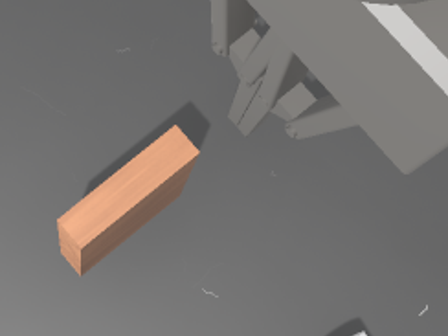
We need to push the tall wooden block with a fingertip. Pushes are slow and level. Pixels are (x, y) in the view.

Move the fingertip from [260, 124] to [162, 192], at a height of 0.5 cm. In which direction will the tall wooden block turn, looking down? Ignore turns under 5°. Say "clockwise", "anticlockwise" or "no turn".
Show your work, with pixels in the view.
In the view, it goes mostly left.
The center of mass is at [124, 206]. Projected to the push's height, it's at [121, 221].
The push's line passes through the center of mass.
Pushing left, through the center of mass, slides it with almost no turn.
Answer: no turn
